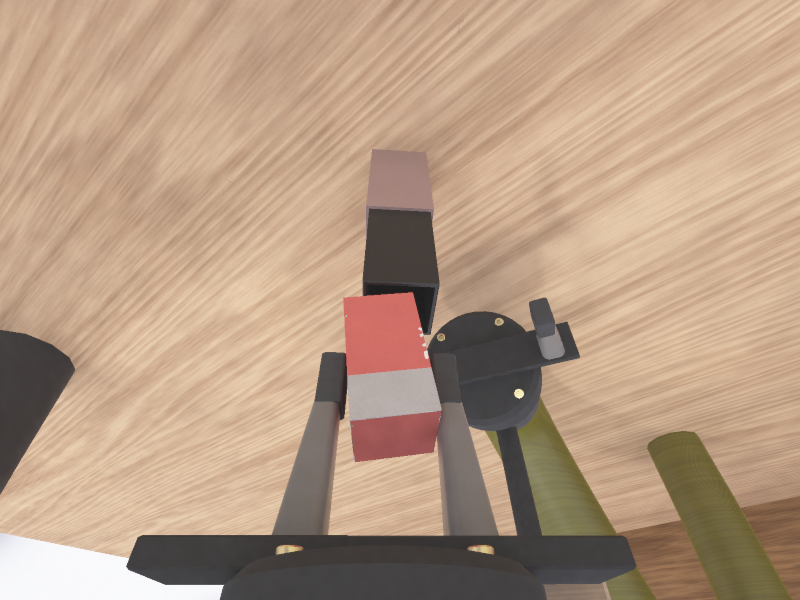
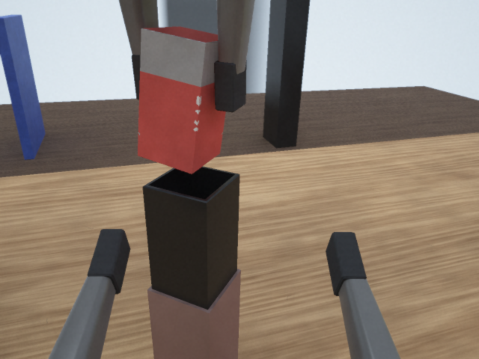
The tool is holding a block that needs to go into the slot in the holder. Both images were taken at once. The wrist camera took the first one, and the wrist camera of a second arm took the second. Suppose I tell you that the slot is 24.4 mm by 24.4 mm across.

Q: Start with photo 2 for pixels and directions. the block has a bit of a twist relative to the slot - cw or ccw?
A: ccw
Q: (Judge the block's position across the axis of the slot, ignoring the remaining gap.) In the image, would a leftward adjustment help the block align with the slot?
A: No
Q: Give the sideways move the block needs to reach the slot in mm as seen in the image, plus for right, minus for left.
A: +4.6 mm
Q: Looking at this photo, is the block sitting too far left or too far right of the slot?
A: It's sitting too far left.
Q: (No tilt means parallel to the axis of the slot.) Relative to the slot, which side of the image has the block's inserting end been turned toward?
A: Left
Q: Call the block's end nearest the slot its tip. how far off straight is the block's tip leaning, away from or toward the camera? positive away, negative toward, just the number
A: +4°
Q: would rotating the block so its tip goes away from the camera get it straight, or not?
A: no
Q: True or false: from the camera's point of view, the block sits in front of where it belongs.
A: False
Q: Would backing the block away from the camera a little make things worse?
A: Yes
